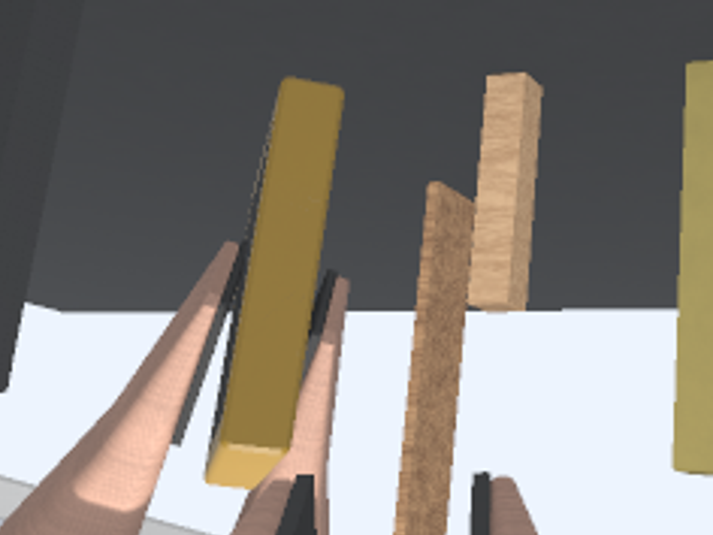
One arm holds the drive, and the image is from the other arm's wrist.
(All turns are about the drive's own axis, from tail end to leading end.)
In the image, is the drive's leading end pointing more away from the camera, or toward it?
Toward

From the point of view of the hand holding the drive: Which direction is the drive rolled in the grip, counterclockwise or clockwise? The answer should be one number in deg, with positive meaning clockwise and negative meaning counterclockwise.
9

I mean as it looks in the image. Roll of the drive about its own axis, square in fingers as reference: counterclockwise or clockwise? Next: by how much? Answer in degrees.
9° counterclockwise
